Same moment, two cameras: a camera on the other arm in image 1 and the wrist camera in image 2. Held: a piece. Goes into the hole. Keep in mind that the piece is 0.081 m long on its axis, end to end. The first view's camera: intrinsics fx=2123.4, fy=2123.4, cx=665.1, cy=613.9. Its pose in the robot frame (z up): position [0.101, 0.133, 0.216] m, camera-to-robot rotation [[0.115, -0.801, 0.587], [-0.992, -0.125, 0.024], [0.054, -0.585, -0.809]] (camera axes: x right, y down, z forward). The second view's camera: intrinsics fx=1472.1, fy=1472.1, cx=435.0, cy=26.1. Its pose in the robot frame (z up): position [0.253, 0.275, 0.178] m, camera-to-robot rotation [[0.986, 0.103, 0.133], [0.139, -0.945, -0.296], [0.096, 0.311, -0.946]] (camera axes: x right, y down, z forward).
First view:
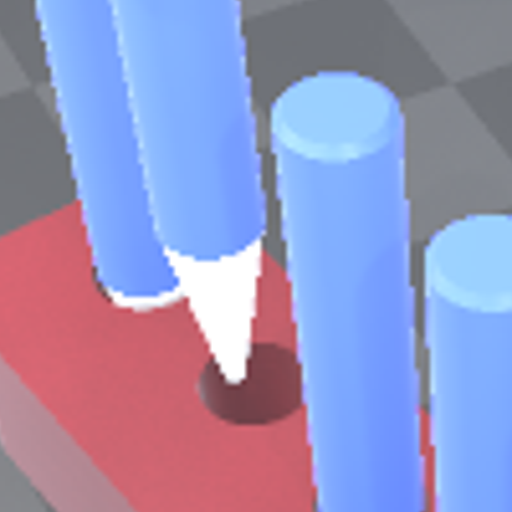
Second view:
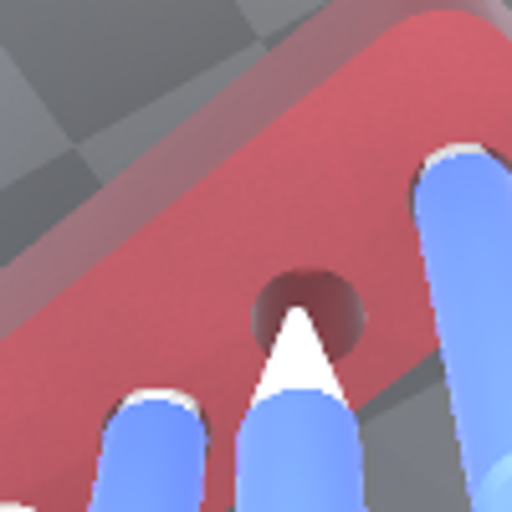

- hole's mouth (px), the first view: (255, 383)
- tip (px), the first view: (235, 375)
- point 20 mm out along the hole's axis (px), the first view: (236, 261)
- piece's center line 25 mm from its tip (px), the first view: (209, 218)
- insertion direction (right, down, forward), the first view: [-0.05, 0.58, 0.81]
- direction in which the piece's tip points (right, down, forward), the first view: [-0.05, 0.58, 0.81]
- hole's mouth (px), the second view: (308, 319)
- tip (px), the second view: (297, 316)
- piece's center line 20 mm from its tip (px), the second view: (298, 414)
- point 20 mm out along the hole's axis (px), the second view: (310, 415)
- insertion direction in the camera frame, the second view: [-0.10, -0.31, 0.95]
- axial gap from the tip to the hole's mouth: 3 mm
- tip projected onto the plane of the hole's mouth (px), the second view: (297, 304)
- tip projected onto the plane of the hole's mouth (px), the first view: (237, 390)
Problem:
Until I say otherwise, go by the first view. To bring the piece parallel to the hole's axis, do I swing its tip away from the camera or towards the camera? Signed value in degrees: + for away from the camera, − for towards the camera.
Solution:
0.0
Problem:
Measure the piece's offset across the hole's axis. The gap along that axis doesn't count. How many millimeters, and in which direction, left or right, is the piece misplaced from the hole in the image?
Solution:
2 mm, left
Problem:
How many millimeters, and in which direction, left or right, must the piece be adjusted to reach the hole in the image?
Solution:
2 mm, right
